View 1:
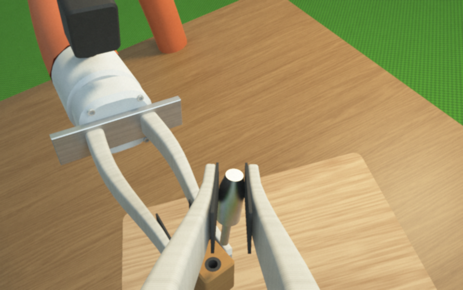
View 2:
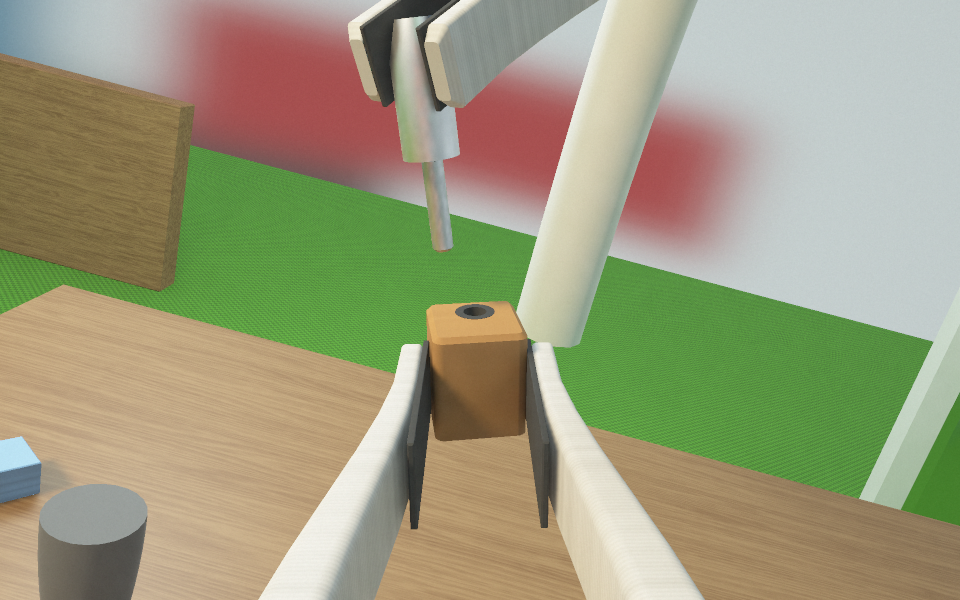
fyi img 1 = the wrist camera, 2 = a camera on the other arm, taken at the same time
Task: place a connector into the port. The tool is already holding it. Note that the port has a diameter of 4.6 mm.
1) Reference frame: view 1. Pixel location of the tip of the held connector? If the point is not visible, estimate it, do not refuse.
[223, 243]

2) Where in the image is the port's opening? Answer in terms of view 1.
[212, 264]

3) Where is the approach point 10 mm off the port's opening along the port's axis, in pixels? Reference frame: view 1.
[212, 251]

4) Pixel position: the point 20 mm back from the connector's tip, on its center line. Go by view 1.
[228, 213]

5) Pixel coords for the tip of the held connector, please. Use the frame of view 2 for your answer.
[443, 250]

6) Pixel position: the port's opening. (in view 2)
[474, 311]

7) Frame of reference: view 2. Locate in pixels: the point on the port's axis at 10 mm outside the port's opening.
[474, 263]

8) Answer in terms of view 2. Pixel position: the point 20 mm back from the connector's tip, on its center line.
[430, 145]

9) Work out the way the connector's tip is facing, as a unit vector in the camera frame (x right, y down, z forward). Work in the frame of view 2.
[0.11, 0.93, 0.34]

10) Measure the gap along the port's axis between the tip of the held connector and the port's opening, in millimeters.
12.7

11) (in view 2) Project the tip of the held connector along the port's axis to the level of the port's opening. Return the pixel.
[444, 311]

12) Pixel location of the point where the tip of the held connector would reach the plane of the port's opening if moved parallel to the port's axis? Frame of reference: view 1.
[224, 258]

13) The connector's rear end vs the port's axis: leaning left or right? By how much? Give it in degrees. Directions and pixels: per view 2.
6 degrees left

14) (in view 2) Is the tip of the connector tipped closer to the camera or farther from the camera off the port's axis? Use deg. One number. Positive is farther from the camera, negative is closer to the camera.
-2

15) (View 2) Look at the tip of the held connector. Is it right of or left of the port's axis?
left

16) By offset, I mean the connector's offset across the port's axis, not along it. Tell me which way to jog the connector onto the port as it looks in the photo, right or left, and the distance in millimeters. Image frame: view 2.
Right, 6.0 millimeters

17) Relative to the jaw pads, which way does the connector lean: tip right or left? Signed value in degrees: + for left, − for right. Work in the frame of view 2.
-6
